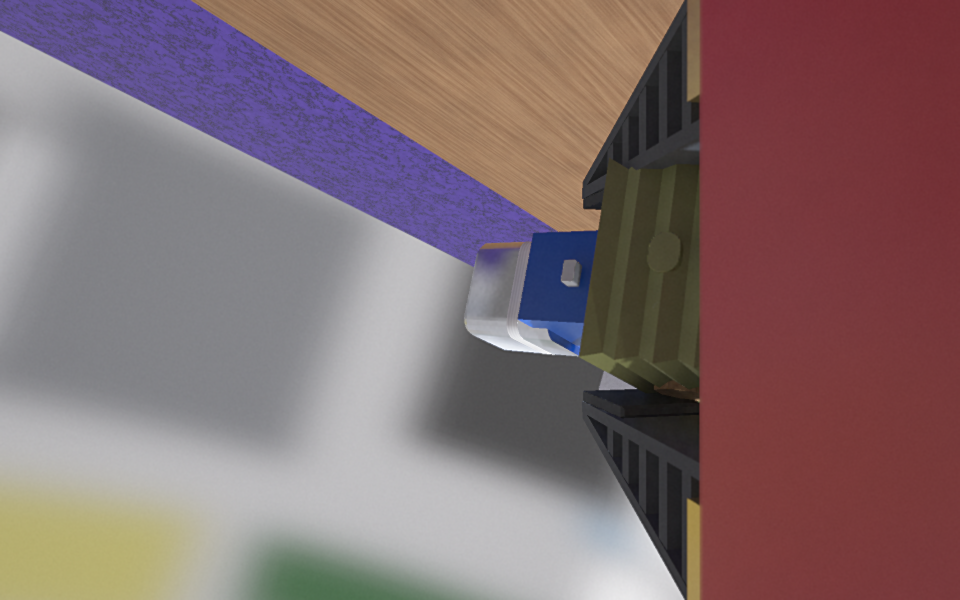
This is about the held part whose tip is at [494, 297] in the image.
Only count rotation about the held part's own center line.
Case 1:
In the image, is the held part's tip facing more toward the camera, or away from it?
Away
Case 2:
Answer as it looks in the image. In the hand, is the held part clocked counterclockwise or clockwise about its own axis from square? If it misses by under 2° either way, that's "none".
Clockwise
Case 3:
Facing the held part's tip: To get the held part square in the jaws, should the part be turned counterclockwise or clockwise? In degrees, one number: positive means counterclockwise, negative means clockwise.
-17.1
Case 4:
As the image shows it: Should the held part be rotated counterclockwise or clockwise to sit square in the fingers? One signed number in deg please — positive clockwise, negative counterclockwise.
-17.1
